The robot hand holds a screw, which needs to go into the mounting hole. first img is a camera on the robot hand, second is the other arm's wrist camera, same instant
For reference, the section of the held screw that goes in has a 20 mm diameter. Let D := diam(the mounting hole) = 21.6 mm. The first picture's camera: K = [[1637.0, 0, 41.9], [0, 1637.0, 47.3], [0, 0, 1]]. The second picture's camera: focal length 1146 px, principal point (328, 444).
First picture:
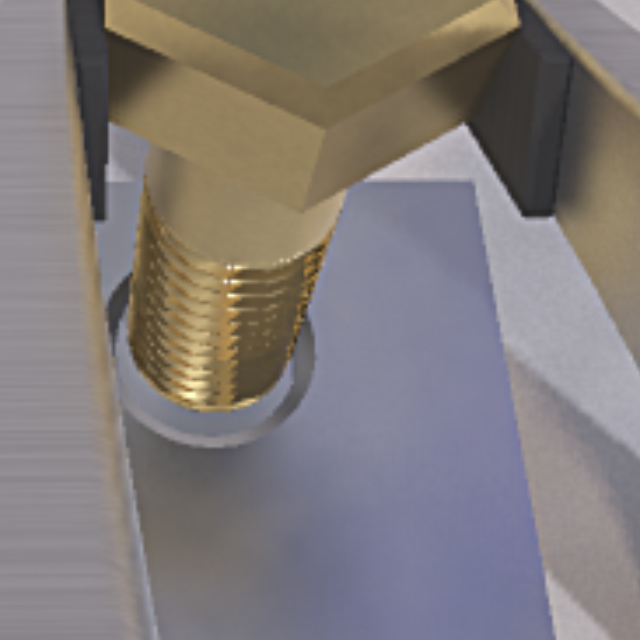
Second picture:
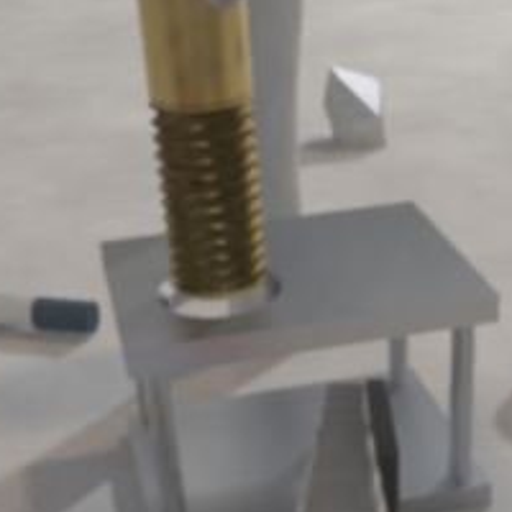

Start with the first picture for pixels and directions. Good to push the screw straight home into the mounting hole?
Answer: Yes. It's lined up and straight, so guide it straight in.
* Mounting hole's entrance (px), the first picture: (207, 342)
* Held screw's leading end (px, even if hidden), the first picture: (208, 336)
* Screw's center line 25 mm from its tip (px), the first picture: (231, 239)
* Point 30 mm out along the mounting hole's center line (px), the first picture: (234, 224)
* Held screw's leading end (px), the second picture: (219, 281)
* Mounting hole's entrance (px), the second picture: (219, 289)
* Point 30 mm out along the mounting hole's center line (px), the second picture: (205, 145)
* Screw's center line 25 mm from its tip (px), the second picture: (207, 162)
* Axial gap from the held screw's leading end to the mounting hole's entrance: 1.8 mm
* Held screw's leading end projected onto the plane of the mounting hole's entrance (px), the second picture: (219, 289)
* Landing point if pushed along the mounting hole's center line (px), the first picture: (207, 342)
